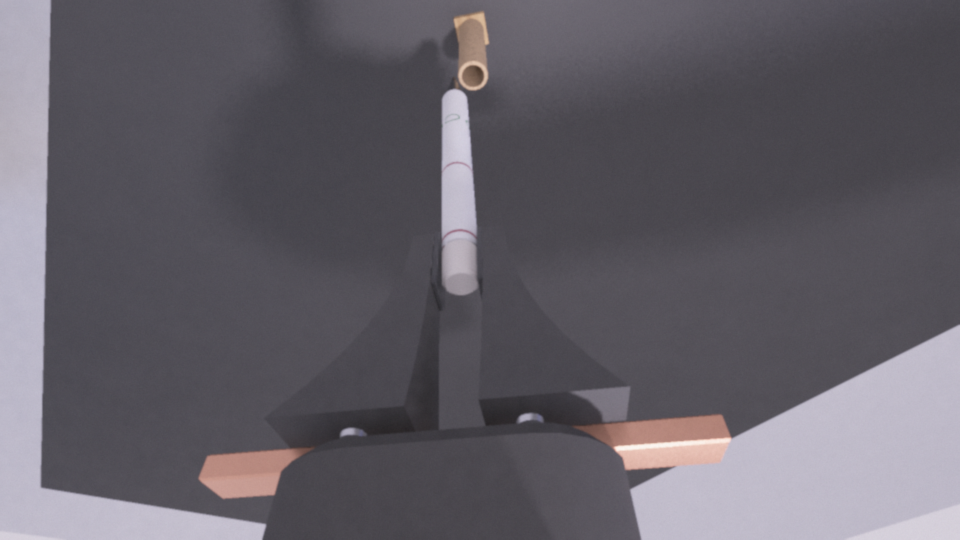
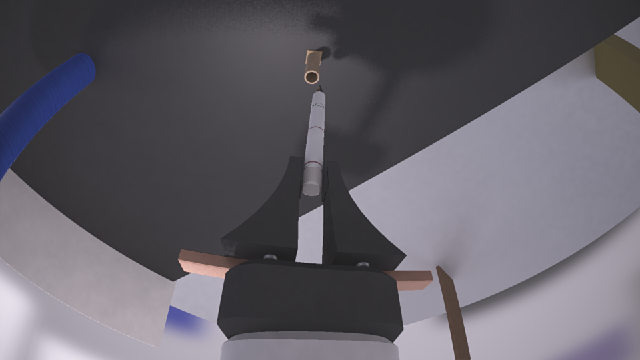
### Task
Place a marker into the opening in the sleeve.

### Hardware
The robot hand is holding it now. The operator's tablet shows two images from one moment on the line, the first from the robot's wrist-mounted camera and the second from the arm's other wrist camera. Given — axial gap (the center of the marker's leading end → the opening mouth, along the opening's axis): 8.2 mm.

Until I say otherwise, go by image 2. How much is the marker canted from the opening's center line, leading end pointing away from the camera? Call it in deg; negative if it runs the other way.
1
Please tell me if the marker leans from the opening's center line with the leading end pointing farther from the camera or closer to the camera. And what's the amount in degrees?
1 deg farther
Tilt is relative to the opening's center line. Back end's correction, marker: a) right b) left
a
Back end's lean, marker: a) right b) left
b
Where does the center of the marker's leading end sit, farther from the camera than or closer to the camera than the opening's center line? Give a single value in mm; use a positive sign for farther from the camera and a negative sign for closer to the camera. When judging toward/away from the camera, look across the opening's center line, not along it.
5
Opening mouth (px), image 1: (473,76)
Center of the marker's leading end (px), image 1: (453,77)
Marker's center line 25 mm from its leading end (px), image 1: (454,100)
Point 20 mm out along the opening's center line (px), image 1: (473,93)
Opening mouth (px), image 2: (311,77)
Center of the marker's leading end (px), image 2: (320,85)
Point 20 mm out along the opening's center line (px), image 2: (311,85)
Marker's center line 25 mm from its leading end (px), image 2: (319,96)
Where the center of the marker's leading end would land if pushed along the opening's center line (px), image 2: (320,82)
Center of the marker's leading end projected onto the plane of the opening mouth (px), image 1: (454,70)
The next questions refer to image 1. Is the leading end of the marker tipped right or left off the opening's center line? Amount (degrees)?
2 deg left
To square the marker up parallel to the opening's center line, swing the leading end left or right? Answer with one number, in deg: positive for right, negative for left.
2
